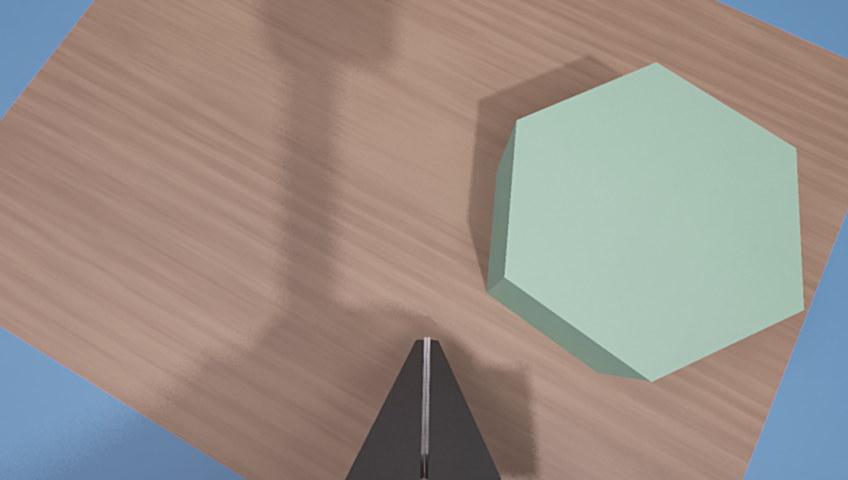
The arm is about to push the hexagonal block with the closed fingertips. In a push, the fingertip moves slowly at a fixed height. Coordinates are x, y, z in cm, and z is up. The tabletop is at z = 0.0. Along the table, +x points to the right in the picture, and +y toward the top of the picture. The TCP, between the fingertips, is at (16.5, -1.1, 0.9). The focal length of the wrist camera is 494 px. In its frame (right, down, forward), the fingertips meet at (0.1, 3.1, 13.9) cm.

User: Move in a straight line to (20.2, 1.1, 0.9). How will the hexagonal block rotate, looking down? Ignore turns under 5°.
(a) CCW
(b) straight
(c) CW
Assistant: b
